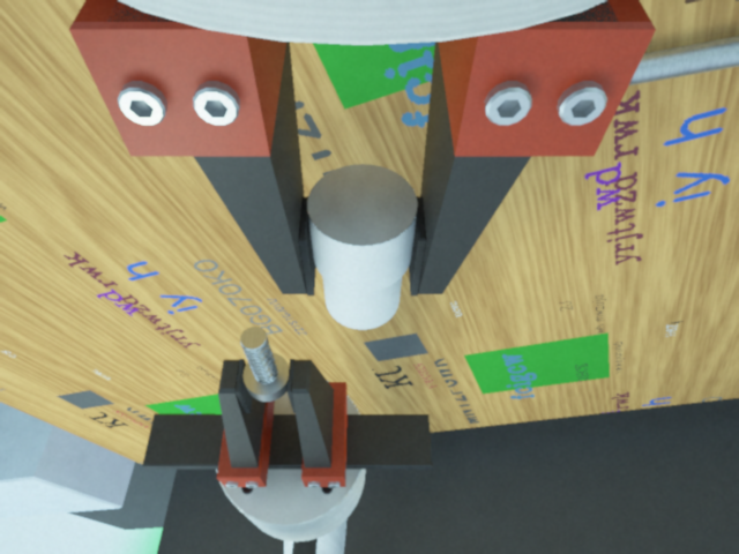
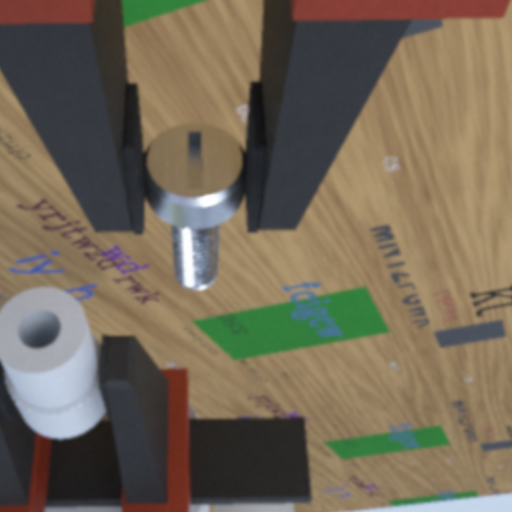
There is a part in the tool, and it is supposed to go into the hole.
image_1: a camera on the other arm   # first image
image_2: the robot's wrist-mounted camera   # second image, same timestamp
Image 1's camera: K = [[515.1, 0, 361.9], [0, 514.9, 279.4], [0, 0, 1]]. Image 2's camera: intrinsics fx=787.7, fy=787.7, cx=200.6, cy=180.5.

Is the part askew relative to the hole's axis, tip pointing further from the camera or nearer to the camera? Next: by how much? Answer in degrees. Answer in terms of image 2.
Nearer, 1 deg
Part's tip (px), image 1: (253, 337)
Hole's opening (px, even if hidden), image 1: (362, 296)
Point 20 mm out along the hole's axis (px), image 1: (362, 334)
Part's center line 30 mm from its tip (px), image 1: (268, 378)
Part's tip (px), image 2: (196, 271)
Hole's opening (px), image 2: (39, 328)
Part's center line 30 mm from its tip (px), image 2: (194, 168)
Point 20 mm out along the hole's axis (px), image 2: (19, 280)
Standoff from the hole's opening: 22.2 mm
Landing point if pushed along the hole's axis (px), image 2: (197, 325)
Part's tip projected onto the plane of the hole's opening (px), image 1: (237, 296)
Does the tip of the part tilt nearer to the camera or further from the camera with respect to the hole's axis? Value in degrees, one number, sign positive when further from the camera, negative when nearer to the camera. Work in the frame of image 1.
-1
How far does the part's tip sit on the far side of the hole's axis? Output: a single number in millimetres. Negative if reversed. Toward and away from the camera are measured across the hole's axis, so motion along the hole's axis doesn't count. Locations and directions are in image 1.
+7.1
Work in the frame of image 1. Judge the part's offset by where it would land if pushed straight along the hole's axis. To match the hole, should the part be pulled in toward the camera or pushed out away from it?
Pulled in
